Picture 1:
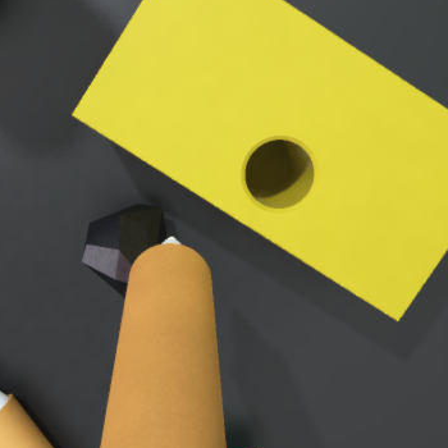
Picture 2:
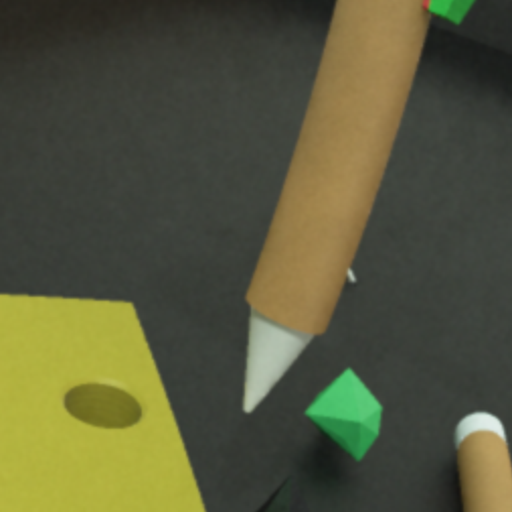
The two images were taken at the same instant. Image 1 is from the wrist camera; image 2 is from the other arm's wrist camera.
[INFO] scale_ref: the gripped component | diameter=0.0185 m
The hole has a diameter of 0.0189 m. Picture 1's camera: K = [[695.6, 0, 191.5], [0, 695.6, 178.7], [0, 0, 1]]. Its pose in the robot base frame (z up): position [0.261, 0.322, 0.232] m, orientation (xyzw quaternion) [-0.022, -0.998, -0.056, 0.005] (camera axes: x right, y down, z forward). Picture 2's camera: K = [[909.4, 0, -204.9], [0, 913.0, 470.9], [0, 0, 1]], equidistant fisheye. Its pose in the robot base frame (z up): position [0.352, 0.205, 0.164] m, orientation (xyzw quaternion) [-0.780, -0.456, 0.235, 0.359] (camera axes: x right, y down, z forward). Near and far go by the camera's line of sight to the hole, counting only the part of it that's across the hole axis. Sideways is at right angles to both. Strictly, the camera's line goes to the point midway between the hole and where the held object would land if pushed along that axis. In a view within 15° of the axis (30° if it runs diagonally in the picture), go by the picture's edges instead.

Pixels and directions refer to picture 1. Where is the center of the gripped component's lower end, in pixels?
(171, 240)

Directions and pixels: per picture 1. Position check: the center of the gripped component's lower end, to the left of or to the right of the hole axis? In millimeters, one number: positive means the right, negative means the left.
-29.1

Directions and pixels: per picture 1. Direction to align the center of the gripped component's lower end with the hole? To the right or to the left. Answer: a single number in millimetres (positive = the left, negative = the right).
-29.1

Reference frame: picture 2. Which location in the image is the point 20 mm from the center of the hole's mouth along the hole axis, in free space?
(117, 327)

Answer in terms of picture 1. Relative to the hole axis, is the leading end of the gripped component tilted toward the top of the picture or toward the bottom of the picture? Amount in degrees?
Up, 11 deg

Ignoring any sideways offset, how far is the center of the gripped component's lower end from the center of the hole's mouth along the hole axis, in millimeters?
11.0 mm

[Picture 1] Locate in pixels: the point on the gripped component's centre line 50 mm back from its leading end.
(167, 343)

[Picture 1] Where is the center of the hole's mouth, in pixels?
(280, 174)

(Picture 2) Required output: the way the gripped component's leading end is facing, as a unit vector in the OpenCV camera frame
[-0.14, 0.82, 0.56]

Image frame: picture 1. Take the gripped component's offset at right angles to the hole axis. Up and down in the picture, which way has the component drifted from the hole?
Down

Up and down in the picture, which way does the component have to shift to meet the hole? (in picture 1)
Up

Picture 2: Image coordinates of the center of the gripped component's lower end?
(247, 410)

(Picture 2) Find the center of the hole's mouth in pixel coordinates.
(103, 401)

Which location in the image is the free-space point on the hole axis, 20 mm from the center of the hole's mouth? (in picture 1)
(291, 183)

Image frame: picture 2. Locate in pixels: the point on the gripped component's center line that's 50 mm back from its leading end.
(327, 196)

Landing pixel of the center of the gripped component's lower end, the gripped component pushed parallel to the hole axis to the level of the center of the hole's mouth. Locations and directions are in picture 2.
(235, 450)

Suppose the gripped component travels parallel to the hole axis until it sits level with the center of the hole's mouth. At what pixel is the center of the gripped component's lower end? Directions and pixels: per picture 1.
(172, 232)
